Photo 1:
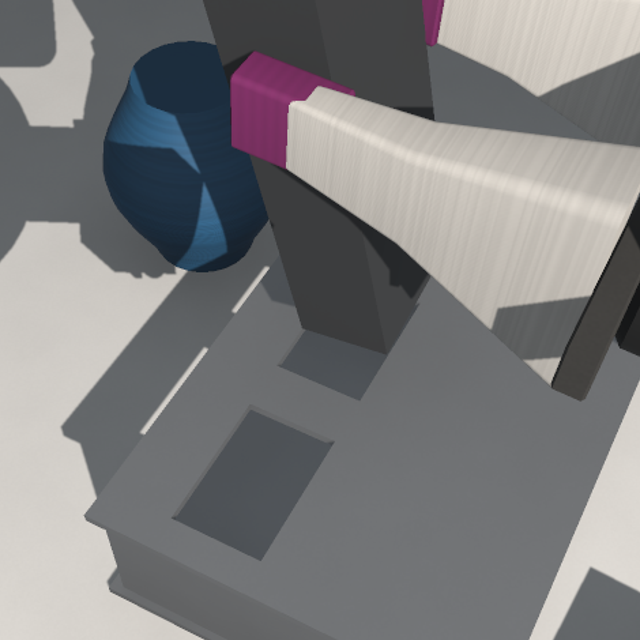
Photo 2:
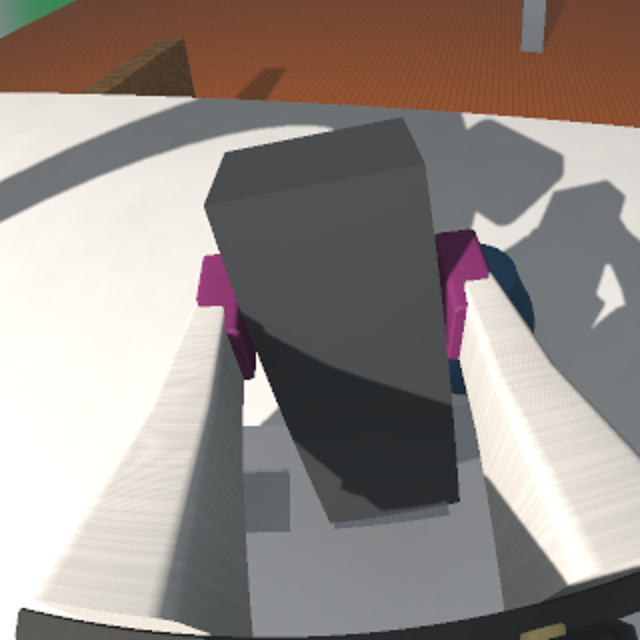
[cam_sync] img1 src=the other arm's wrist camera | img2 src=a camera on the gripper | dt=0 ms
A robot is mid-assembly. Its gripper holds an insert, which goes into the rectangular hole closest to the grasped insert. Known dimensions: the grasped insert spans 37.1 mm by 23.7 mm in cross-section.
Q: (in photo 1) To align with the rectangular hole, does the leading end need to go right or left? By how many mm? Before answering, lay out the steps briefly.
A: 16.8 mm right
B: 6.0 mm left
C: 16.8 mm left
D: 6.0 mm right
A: Leading end at x=376, y=286, rectangular hole at x=350, y=333
Gap along the axis ≈ 22.8 mm
Pushed straight in, it lands at x=371, y=342
Its miss has a component of 22.1 px right
Scale that way ≈ 3.66 px/mm
Offset = 22.1 / 3.66 = 6.0 mm
So: B
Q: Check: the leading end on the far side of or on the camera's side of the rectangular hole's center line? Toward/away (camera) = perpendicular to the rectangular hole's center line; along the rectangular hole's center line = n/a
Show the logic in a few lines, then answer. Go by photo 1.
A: Photo 1: leading end at x=376, y=286, rectangular hole at x=350, y=333
Photo 2: leading end at x=390, y=481, rectangular hole at x=388, y=490
Let g be the gap along the axis, d the offset away from photo 1's camera, and s the offset to the right in photo 1
s ≈ 6.0 mm
In photo 1 it looks 12.3 mm out along the axis: 0.63 g + 0.77 d - 0.01 s = 12.3
In photo 2 it looks 0.7 mm across the axis (right is positive): 0.87 d + 0.49 s = 0.7
Solving: g = 22.8 mm, d = -2.6 mm
So: Camera's side
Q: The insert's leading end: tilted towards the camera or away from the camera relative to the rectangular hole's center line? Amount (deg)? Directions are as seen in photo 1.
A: 2° away
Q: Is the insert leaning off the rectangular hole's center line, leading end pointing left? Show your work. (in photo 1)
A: Leading end at x=376, y=286
50 mm back along its center line: x=346, y=138
If it were straight, that would be at x=388, y=132
The difference has a component of 41.5 px left
At about 4.62 px/mm, that's 41.5 / 4.62 = 9.0 mm
Its tail end leans asin(9.0 / 50) = 10° that way, so its leading end points right
So: No
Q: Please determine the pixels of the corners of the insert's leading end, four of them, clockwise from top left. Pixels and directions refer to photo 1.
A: x=366, y=224, x=448, y=245, x=386, y=355, x=302, y=328
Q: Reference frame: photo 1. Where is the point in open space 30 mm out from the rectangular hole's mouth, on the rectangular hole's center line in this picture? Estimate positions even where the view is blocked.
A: x=354, y=258
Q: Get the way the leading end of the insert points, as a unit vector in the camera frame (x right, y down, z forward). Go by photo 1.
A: [0.15, 0.56, 0.81]
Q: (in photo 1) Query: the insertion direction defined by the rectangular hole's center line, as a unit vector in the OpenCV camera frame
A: [-0.03, 0.59, 0.81]
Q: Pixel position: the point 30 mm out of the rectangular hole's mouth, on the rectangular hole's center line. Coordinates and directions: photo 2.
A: x=387, y=452
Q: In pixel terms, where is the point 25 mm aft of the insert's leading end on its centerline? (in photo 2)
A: x=378, y=434
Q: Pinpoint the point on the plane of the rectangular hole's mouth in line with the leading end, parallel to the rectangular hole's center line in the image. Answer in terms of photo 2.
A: x=390, y=507
